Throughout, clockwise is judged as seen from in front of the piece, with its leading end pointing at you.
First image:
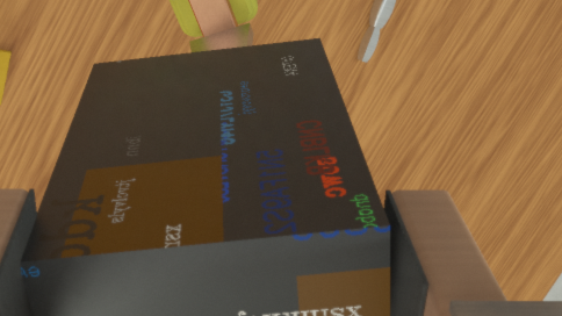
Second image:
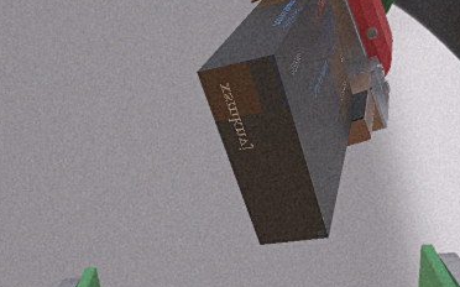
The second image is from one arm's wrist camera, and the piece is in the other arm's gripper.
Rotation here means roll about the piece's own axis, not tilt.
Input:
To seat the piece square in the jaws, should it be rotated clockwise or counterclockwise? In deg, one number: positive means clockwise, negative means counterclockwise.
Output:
-7
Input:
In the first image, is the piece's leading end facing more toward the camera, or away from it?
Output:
Away
